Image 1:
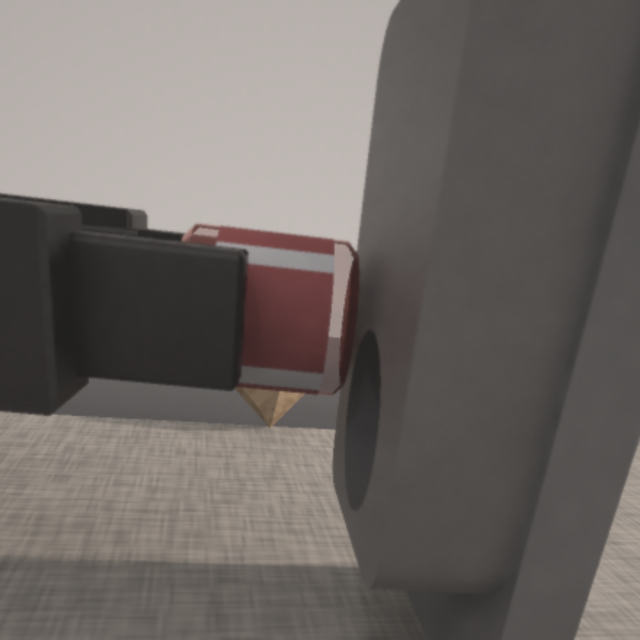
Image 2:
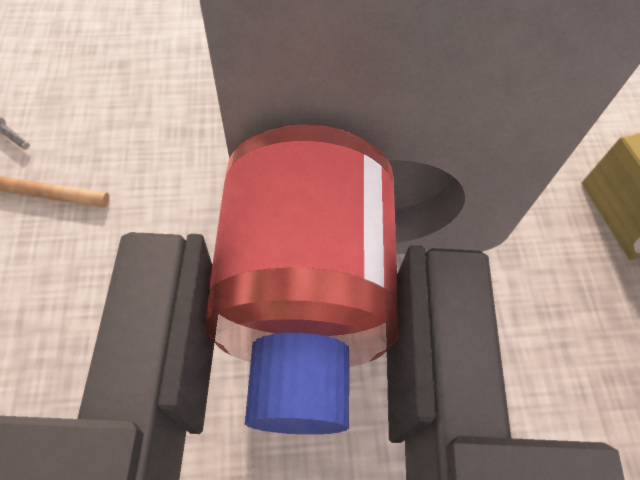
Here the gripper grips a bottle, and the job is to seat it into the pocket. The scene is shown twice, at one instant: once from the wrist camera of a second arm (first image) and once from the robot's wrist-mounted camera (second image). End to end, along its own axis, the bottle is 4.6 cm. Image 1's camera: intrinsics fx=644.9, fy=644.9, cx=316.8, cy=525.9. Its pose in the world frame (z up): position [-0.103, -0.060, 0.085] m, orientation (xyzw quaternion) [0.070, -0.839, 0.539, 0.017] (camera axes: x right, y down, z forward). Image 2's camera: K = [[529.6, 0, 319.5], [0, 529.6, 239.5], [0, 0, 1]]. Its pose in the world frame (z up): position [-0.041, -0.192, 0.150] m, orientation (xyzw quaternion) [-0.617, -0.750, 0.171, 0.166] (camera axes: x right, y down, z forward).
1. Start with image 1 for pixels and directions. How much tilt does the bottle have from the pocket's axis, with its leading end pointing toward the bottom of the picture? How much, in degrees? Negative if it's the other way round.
1

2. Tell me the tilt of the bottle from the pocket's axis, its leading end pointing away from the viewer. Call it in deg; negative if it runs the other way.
-2

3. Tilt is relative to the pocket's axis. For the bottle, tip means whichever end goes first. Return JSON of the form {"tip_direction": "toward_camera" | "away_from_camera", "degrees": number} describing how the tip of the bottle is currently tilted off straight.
{"tip_direction": "toward_camera", "degrees": 2}

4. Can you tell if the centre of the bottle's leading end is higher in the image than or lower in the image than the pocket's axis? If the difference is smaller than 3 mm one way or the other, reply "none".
higher

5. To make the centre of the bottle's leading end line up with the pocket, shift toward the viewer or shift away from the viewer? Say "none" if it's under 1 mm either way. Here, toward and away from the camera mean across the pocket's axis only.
toward

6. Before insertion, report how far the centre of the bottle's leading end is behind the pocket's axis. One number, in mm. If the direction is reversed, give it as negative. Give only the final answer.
12.7
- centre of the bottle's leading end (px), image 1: (348, 322)
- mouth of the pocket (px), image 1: (360, 422)
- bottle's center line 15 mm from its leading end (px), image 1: (277, 314)
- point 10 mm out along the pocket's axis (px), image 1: (310, 418)
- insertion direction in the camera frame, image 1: [0.99, 0.05, 0.13]
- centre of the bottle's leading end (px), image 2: (310, 171)
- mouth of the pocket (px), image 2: (382, 208)
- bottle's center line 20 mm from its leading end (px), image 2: (305, 267)
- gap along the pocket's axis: 2.3 mm
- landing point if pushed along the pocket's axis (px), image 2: (310, 161)
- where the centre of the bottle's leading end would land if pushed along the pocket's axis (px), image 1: (359, 323)
